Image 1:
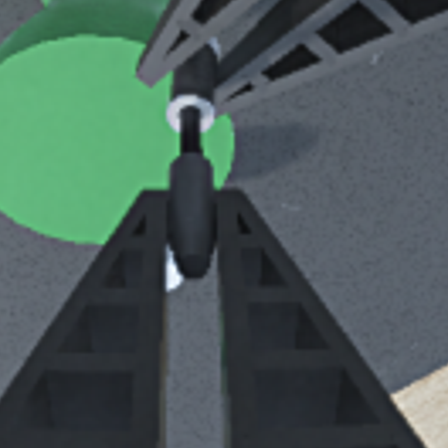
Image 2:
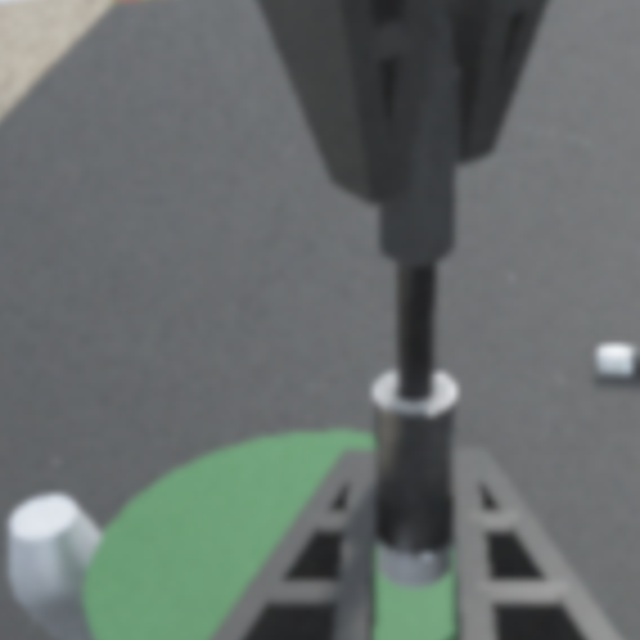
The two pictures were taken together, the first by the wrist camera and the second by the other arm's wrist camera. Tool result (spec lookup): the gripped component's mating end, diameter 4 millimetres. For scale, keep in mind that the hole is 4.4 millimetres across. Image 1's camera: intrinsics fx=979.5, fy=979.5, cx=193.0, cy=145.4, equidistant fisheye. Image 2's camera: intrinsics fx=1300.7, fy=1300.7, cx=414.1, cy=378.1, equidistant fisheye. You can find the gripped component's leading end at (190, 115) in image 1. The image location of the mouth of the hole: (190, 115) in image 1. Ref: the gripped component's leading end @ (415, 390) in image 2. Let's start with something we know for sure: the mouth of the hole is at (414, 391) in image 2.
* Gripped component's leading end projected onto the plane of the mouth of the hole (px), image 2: (415, 392)
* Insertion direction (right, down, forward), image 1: [0.05, -0.59, 0.80]
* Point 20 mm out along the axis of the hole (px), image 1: (183, 185)
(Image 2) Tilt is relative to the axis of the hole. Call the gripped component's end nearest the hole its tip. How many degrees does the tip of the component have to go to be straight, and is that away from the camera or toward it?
6°, toward the camera
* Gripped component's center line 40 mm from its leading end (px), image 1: (192, 256)
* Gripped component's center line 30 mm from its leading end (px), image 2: (417, 134)
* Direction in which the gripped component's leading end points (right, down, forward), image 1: [-0.01, -0.53, 0.85]
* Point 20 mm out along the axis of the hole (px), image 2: (414, 219)
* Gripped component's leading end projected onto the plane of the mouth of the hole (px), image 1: (190, 114)
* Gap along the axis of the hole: 0.2 mm
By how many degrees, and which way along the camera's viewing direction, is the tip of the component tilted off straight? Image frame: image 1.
5° away from the camera
